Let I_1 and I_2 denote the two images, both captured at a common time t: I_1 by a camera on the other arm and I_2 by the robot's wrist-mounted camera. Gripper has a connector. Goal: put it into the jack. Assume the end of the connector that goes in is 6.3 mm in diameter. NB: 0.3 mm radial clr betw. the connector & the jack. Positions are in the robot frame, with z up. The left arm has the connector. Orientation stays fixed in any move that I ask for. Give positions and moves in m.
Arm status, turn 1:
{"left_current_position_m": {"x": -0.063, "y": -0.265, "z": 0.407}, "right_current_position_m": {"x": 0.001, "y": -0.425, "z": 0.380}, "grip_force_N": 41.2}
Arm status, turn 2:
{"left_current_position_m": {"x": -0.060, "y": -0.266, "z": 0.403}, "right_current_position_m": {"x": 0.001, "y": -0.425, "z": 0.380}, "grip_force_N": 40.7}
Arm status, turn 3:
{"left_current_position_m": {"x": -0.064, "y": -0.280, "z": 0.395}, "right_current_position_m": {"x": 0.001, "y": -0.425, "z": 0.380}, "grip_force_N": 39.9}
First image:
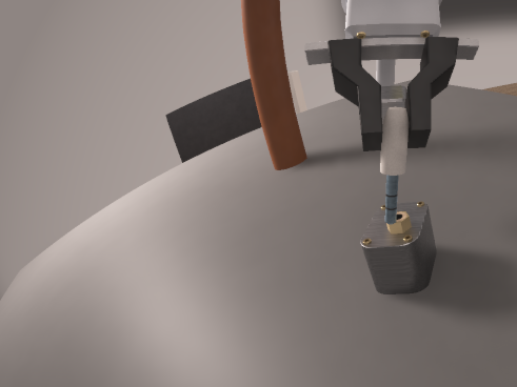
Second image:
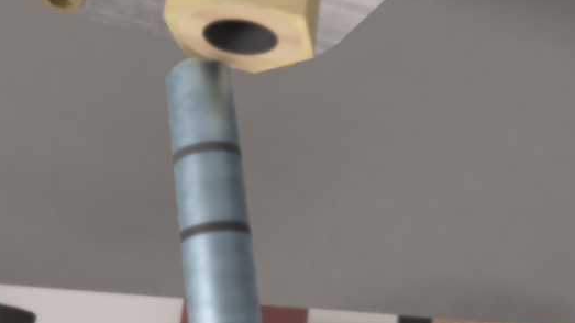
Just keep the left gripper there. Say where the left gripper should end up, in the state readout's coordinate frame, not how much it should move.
{"x": -0.064, "y": -0.280, "z": 0.395}
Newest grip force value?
39.9 N
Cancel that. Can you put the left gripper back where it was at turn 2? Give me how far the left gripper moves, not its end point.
{"x": 0.004, "y": 0.014, "z": 0.008}
